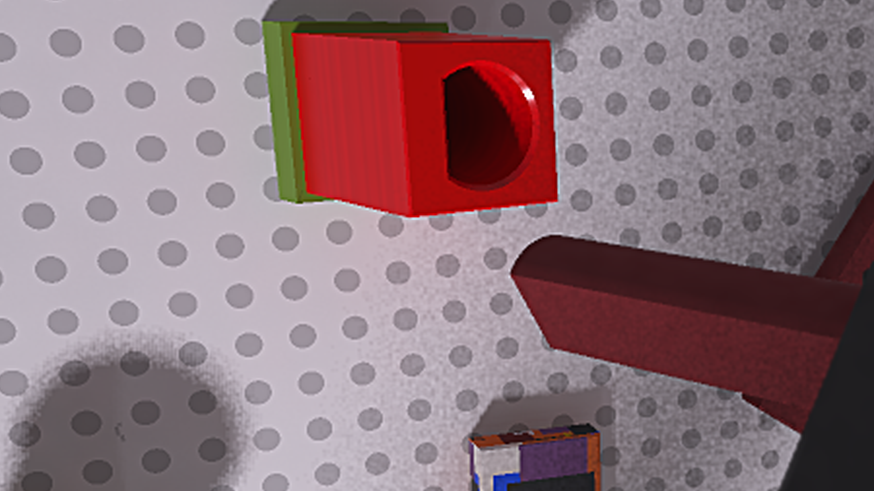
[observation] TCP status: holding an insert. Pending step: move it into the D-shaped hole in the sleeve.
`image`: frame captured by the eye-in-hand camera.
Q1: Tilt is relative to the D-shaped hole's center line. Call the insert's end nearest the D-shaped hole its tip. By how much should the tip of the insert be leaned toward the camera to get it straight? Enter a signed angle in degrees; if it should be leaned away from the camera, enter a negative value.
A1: -7°
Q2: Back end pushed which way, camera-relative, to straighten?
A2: Toward the camera.
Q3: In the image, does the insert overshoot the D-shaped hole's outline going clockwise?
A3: No.
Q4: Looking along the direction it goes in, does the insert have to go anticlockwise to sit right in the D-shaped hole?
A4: No
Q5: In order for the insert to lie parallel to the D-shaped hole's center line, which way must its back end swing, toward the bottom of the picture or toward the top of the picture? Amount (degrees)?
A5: 2° down
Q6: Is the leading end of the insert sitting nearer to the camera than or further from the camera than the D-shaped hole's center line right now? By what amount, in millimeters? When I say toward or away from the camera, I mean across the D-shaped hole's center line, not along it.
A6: 2 mm nearer
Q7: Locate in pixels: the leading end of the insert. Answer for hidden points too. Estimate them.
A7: [549, 291]
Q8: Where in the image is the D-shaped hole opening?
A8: [483, 126]
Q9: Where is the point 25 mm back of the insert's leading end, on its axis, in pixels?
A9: [670, 315]
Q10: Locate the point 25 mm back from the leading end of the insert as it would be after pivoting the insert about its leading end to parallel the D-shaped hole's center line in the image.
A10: [652, 320]
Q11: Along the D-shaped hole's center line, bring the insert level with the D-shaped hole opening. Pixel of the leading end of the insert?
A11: [447, 262]
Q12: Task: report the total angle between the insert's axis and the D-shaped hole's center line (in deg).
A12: 7
